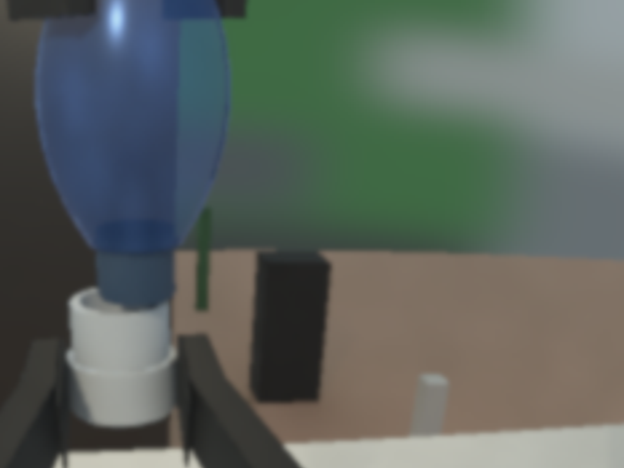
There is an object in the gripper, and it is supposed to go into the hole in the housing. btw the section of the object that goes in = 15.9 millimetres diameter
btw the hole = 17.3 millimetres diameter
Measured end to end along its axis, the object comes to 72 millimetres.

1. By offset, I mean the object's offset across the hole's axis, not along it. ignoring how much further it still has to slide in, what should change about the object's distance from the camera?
make it farther

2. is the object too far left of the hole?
no
